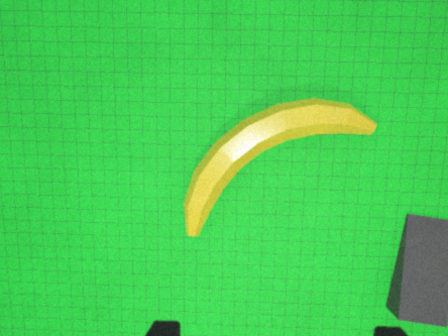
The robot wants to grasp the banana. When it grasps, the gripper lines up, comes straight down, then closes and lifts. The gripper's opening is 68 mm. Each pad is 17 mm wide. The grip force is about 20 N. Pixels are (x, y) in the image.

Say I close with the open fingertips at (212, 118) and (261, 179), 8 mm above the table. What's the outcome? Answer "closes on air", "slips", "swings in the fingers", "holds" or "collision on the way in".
holds
